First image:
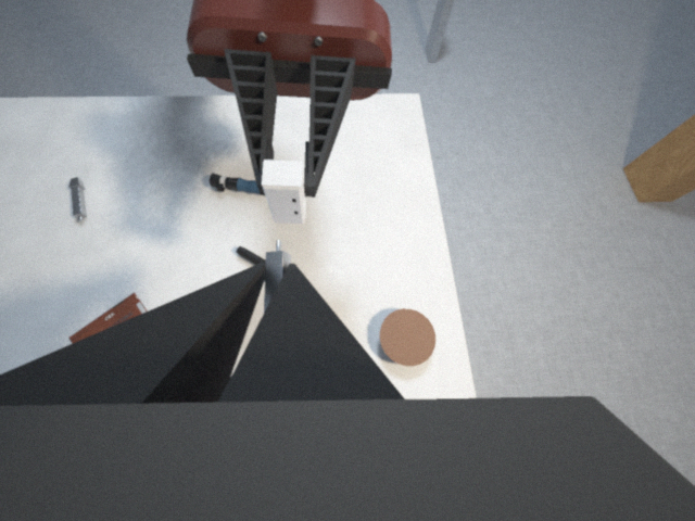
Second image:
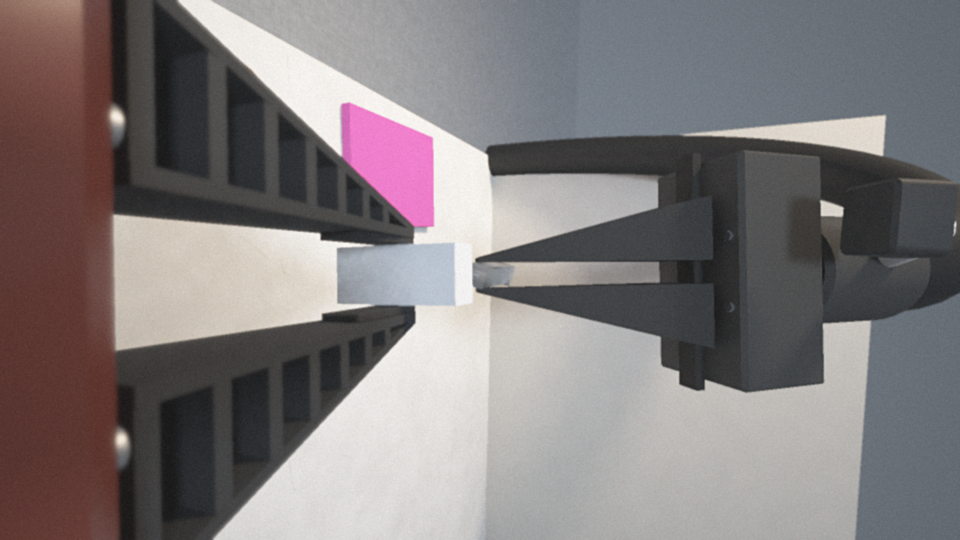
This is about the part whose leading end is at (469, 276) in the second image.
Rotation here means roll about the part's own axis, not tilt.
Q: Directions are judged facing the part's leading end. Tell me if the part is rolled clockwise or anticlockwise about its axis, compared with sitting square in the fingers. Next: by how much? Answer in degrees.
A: 18° clockwise
